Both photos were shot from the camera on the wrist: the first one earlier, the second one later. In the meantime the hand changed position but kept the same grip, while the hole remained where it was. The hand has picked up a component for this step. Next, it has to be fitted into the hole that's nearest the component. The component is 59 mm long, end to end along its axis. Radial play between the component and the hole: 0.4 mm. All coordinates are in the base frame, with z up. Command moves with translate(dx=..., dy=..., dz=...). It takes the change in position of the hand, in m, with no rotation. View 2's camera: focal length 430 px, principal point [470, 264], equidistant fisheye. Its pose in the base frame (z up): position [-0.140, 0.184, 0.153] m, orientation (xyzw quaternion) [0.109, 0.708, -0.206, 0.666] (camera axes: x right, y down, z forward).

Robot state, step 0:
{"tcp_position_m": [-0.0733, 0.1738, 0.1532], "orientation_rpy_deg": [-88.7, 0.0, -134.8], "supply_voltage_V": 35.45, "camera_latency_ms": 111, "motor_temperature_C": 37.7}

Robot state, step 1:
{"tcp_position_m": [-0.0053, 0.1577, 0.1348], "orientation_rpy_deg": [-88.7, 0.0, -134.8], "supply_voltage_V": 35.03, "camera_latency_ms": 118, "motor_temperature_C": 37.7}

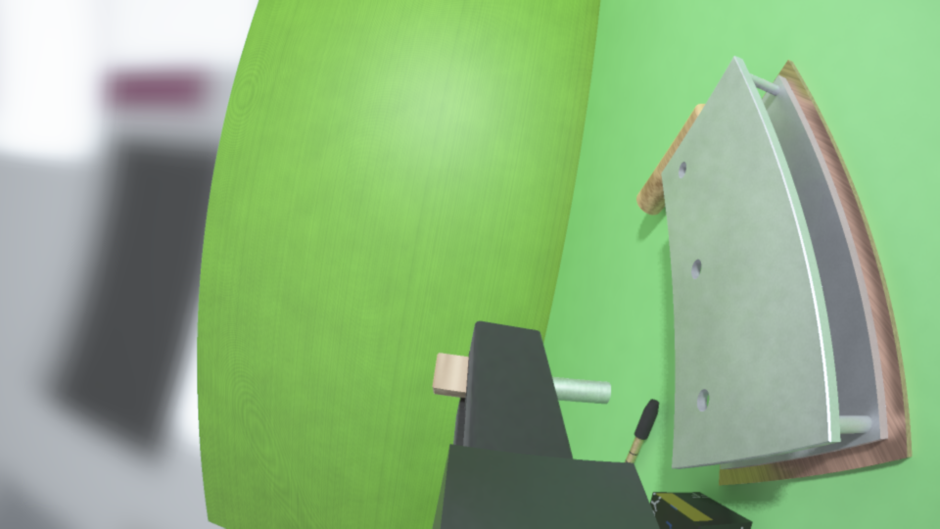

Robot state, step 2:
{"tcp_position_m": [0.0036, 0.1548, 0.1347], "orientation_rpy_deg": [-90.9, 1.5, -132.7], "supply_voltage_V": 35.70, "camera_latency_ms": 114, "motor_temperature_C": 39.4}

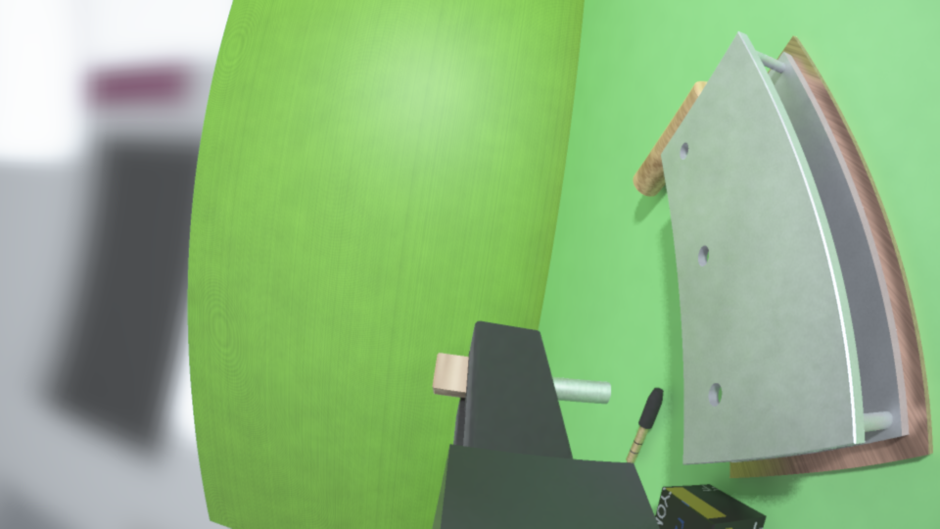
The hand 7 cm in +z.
translate(dx=0.0000, dy=0.0000, dz=0.0700)
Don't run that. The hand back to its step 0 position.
translate(dx=-0.0769, dy=0.0190, dz=0.0185)
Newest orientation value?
[-90.9, 1.5, -132.7]
